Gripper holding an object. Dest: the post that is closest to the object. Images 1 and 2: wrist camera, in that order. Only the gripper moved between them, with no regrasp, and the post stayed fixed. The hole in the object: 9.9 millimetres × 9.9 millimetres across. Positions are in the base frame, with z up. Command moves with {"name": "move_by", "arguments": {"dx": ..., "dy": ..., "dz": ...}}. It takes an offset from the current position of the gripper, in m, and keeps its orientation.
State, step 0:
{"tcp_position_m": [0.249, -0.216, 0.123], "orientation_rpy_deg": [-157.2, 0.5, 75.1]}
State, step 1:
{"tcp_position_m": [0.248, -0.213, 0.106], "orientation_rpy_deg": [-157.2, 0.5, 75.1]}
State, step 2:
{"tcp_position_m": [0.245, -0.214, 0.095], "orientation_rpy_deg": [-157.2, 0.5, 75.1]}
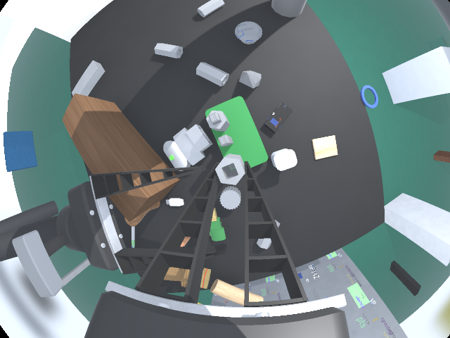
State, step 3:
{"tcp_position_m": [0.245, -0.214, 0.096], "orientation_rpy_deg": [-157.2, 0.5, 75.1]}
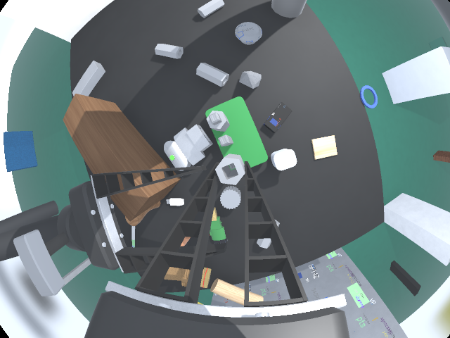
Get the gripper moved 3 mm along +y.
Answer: {"name": "move_by", "arguments": {"dx": 0.000, "dy": 0.003, "dz": 0.000}}
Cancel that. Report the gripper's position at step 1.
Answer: [0.248, -0.213, 0.106]
